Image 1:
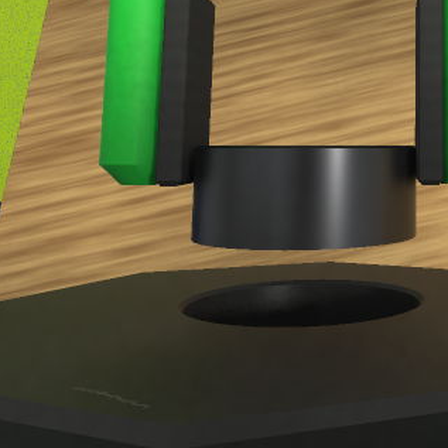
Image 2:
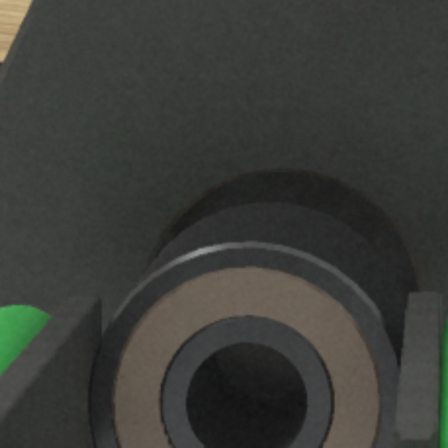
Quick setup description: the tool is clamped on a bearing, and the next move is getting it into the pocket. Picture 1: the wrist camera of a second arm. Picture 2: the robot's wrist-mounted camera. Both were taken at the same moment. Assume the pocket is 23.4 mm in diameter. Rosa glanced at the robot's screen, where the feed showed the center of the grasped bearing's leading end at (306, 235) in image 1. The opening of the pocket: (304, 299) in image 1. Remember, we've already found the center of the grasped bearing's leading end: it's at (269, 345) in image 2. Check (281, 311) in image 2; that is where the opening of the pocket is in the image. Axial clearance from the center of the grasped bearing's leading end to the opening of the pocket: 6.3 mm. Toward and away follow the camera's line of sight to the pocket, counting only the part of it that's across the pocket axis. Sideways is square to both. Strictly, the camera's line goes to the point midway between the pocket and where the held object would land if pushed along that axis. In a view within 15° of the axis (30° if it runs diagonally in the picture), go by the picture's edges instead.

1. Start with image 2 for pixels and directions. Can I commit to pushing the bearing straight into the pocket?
Yes. It's lined up and straight, so slide it straight in.
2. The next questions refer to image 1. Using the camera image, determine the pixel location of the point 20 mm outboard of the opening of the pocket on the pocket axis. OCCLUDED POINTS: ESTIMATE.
(309, 101)
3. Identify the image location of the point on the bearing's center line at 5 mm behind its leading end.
(307, 186)
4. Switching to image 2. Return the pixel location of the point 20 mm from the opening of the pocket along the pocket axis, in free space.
(233, 438)
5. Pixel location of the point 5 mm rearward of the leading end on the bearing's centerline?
(257, 375)
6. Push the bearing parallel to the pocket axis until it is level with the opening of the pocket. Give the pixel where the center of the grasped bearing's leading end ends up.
(281, 311)
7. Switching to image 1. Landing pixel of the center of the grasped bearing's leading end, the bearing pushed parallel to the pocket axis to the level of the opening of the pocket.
(304, 299)
